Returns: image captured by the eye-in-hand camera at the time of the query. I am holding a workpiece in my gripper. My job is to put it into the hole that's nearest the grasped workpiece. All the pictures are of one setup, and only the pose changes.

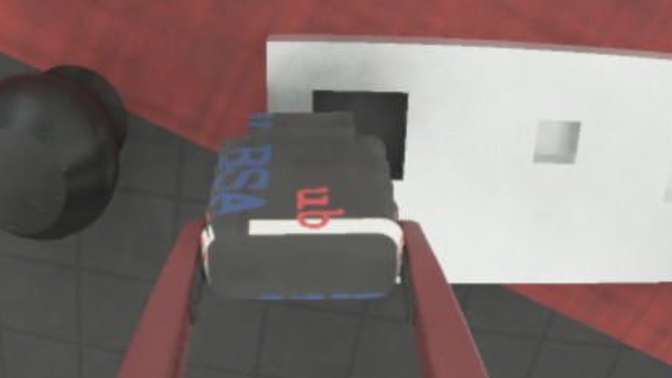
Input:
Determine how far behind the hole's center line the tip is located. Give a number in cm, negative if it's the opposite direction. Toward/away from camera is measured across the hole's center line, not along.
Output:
0.12

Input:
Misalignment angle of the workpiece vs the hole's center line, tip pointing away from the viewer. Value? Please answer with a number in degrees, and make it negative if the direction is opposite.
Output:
-7

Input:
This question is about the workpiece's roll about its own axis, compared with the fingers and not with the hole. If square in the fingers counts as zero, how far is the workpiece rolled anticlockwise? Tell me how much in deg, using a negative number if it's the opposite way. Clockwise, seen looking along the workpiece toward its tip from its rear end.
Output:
1

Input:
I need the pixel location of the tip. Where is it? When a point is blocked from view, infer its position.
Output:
x=302, y=154

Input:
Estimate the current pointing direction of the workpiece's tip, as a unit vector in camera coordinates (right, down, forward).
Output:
[0.00, -0.53, 0.85]

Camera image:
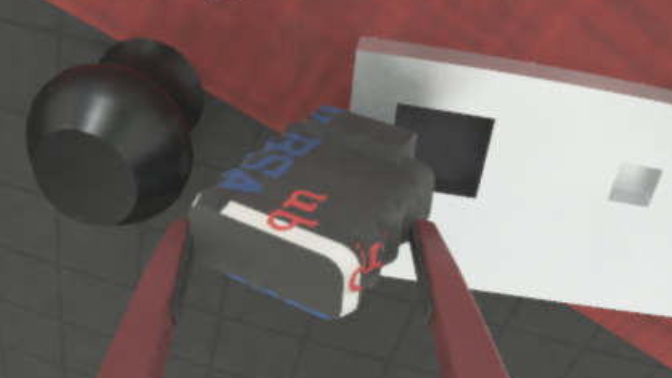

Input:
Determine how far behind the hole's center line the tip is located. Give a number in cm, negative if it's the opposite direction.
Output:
-0.17

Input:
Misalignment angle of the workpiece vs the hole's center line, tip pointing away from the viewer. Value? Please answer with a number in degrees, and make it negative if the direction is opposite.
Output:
2

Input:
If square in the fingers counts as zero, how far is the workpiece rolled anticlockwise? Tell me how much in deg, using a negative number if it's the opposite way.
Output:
-1

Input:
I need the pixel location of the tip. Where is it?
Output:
x=368, y=159

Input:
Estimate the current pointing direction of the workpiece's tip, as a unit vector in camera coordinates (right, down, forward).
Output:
[0.53, -0.48, 0.70]

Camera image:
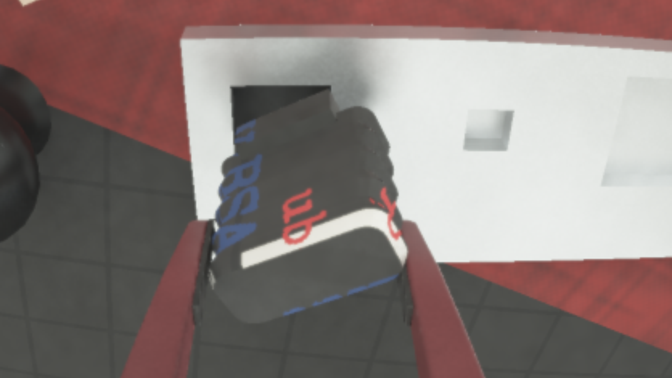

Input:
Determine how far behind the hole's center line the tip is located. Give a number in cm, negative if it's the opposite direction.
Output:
-0.04

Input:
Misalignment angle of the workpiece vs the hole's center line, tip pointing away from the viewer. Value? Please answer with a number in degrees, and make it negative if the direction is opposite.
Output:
-5

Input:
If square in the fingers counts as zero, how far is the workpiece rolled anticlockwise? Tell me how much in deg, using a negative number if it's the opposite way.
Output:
26

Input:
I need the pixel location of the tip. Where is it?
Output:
x=304, y=143

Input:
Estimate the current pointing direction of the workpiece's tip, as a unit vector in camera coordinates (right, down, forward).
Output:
[-0.01, -0.64, 0.76]

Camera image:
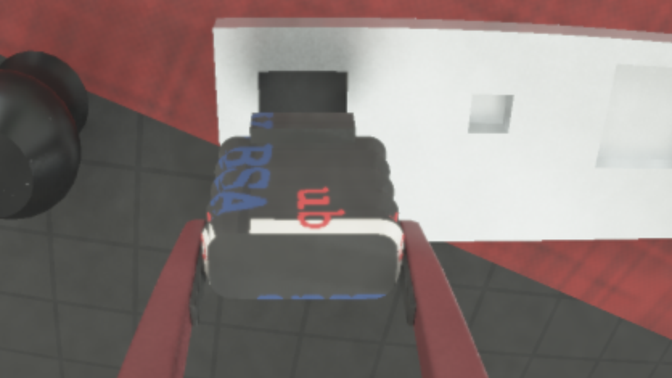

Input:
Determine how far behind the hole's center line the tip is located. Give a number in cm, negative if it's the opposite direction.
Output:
0.00

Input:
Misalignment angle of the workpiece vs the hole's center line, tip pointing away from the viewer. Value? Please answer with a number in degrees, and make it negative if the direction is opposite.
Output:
0

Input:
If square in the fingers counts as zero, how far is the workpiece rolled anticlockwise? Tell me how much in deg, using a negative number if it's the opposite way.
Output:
0

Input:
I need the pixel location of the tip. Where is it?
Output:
x=302, y=154

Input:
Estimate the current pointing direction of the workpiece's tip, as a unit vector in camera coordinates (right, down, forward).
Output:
[0.00, -0.53, 0.85]
